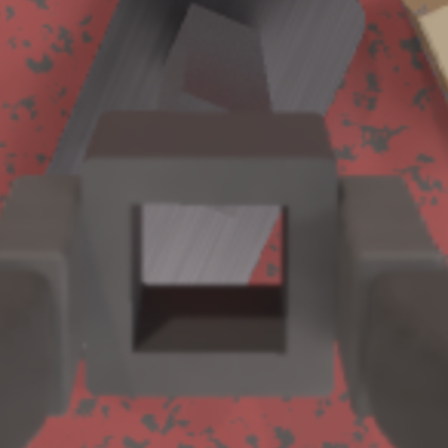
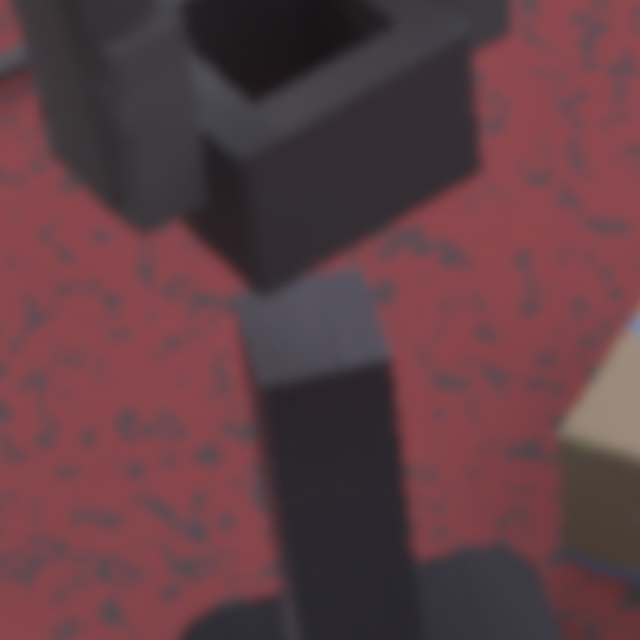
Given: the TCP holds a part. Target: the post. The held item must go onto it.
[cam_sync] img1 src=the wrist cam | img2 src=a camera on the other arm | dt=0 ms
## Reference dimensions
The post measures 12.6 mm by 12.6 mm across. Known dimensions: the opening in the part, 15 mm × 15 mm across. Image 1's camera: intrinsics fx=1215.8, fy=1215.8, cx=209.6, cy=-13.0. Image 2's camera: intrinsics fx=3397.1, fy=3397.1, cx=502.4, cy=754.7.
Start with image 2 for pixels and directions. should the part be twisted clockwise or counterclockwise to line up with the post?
clockwise
